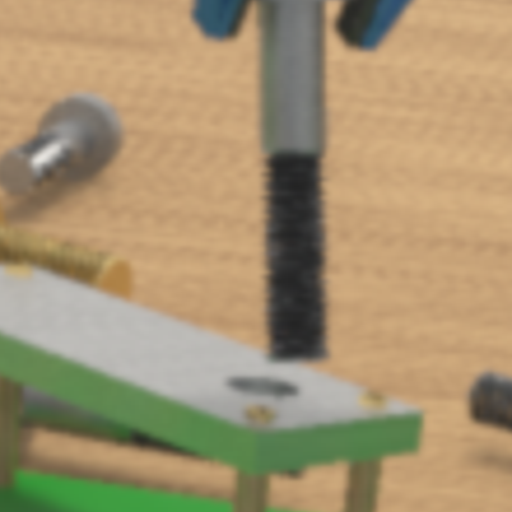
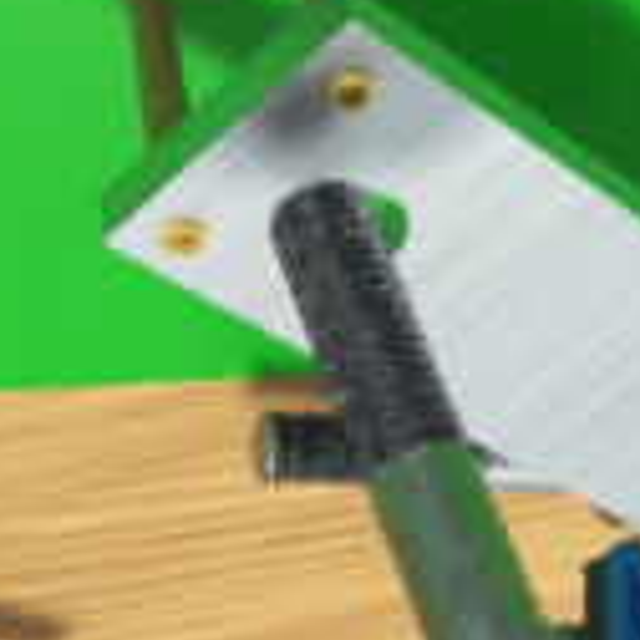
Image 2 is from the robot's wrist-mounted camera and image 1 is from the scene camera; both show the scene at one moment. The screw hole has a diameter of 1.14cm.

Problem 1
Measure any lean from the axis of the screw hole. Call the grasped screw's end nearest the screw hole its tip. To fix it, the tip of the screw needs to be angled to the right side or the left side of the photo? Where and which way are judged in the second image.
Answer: It needs to be angled to the right side.
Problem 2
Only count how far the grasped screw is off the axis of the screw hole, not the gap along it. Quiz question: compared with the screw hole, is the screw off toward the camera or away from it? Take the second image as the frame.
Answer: Toward it
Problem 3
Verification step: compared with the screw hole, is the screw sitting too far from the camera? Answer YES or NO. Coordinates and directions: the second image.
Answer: NO
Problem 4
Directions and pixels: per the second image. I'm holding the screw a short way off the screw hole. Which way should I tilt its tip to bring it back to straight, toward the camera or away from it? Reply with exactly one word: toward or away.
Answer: away
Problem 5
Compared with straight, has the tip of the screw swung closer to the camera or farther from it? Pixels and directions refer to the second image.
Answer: closer
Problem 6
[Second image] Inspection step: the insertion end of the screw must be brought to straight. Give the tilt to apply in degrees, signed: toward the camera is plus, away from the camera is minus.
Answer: -6.8°
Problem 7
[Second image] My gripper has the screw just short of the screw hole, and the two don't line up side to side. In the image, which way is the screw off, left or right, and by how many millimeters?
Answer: Left, 2.8 mm
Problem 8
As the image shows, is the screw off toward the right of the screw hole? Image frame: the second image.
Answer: No
